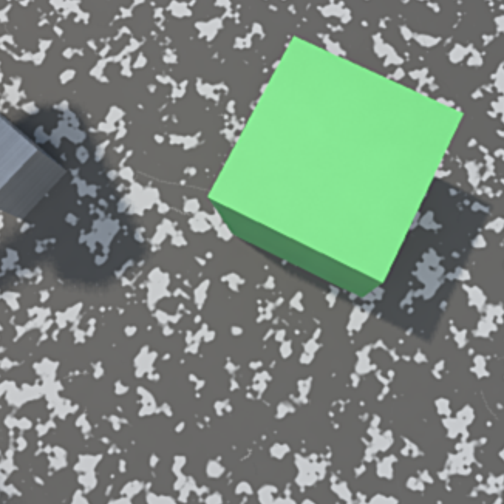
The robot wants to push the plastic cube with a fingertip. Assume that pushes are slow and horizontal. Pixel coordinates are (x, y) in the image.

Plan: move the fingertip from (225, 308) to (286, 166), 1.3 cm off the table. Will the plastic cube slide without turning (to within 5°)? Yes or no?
No
